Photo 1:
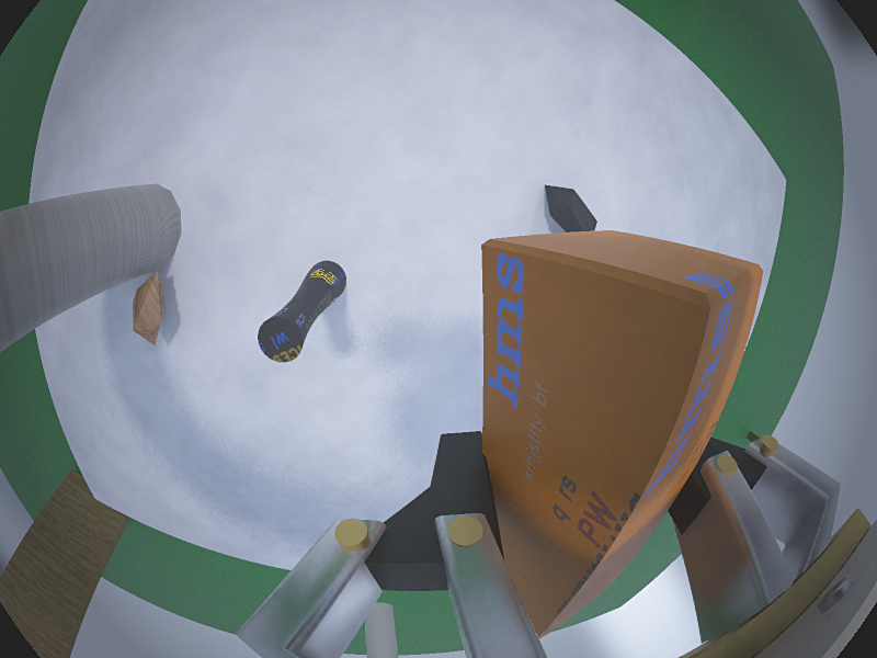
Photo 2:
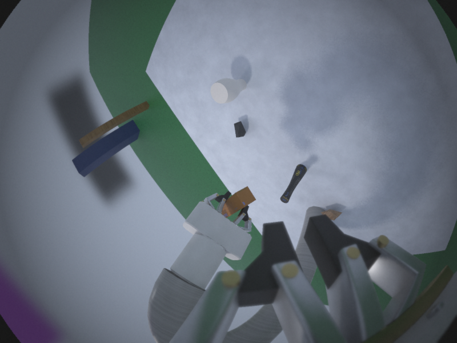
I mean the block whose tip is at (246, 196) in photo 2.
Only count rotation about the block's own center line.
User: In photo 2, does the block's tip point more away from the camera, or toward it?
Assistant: Toward
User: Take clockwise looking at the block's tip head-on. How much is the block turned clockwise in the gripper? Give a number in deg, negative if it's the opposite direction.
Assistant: 25
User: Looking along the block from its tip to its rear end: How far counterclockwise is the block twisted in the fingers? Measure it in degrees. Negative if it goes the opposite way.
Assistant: -25
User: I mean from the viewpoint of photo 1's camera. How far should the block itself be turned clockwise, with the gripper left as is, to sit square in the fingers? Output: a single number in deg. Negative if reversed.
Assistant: 25
